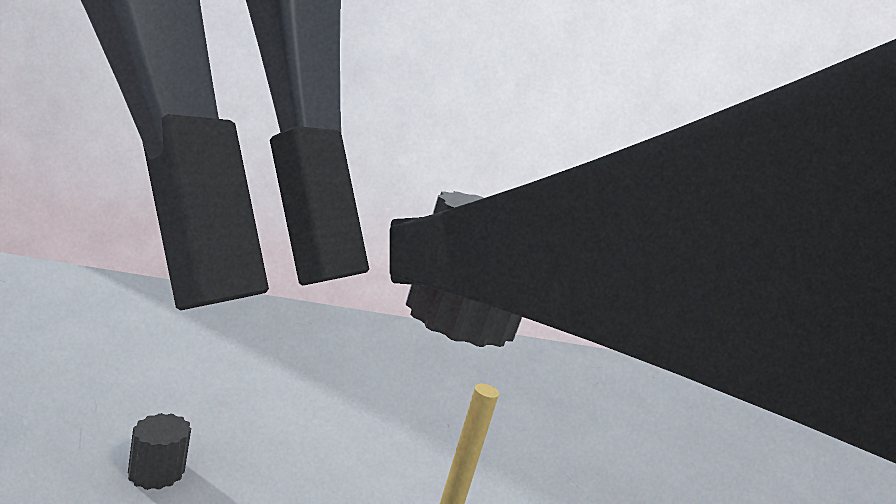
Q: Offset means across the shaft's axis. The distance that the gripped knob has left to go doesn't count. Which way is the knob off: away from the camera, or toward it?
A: away
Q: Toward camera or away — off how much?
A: 2 mm away from the camera.
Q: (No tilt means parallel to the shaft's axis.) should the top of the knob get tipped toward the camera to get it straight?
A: no
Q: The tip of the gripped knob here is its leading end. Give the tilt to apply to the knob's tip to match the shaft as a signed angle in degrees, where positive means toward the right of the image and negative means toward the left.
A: +3°
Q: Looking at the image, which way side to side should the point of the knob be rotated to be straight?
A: Right
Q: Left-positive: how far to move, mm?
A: -10 mm
